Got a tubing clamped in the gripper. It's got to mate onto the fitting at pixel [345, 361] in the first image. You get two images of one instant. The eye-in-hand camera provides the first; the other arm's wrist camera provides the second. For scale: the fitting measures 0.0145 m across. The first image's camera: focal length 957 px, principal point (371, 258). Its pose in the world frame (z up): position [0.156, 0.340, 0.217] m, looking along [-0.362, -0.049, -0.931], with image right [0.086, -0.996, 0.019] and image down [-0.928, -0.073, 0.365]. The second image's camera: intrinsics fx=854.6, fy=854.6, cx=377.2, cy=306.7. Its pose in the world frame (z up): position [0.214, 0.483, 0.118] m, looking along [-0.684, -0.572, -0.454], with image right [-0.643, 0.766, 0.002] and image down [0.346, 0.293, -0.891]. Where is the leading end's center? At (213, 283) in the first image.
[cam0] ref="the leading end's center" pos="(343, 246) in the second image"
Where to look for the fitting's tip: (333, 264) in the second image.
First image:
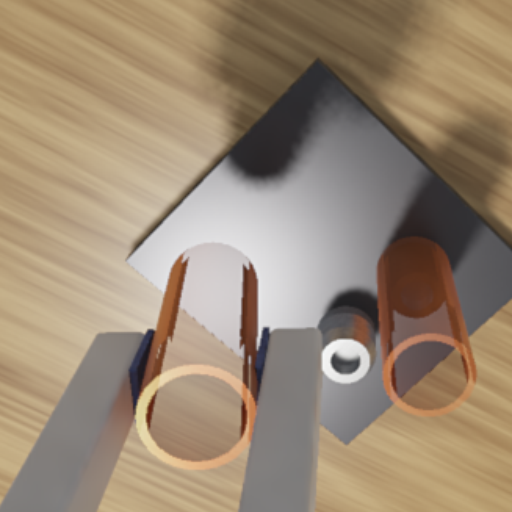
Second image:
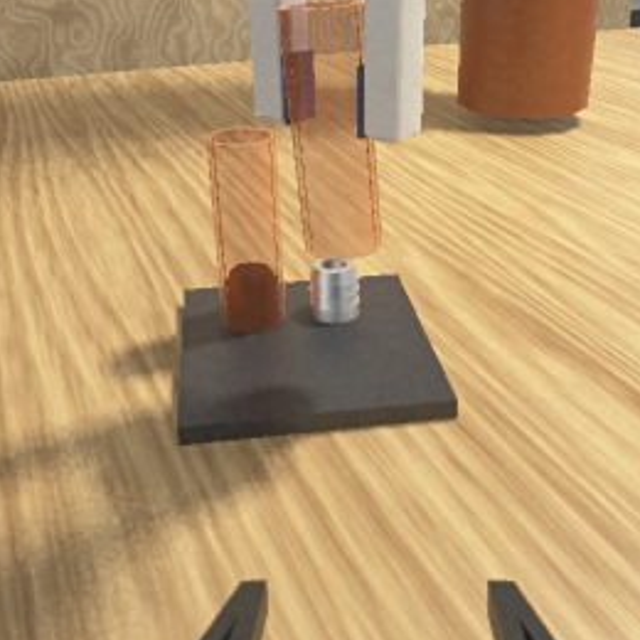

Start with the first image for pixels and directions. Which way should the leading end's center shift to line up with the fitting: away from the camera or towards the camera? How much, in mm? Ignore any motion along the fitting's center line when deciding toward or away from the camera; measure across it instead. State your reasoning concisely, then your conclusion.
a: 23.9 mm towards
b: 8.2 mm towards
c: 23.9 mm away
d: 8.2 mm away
The first image: leading end at (213, 283), fitting at (345, 361)
The second image: leading end at (343, 246), fitting at (333, 264)
Let g be the gap along the axis, d the offset away from the first image's camera, and s the offset to the right in the first image
s ≈ -30.2 mm
In the first image it looks -15.1 mm out along the axis: 0.46 g + 0.88 d + 0.13 s = -15.1
In the second image it looks 4.0 mm out along the axis: 0.91 g + 0.27 d + 0.3 s = 4.0
Solving: g = 21.4 mm, d = -23.9 mm
Answer: c
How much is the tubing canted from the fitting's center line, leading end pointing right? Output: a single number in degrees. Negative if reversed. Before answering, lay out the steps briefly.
Leading end at (213, 283)
50 mm back along its center line: (197, 410)
If it were straight, that would be at (168, 413)
The difference has a component of 28.7 px right
At about 6.75 px/mm, that's 28.7 / 6.75 = 4.3 mm
Its back end leans asin(4.3 / 50) = 5° that way, so its leading end points left
Answer: -5
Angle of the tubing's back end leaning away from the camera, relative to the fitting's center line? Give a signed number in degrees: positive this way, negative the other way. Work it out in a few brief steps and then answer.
Leading end at (213, 283)
50 mm back along its center line: (197, 410)
If it were straight, that would be at (168, 413)
The difference has a component of 7.0 px towards the camera
At about 5.8 px/mm, that's 7.0 / 5.8 = 1.2 mm
Its back end leans asin(1.2 / 50) = 1° that way, so its leading end points away from the camera
Answer: -1
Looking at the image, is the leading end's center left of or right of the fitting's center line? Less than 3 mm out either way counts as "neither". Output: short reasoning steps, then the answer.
Leading end at (213, 283), fitting at (345, 361)
Gap along the axis ≈ 21.7 mm
Pushed straight on, it lands at (226, 245)
Its miss has a component of 134.8 px left
Scale that way ≈ 4.46 px/mm
Offset = 134.8 / 4.46 = 30.2 mm
Answer: Left
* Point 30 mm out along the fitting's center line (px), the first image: (344, 430)
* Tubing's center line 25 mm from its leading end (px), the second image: (333, 138)
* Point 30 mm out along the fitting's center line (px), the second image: (331, 160)
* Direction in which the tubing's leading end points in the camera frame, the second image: [0.08, 0.91, 0.41]
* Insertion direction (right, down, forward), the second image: [0.00, 0.89, 0.45]
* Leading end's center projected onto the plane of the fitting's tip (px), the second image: (345, 329)
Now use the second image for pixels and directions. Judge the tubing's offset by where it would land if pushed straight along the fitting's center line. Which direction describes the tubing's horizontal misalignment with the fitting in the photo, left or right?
Right
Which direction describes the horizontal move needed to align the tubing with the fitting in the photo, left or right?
Left
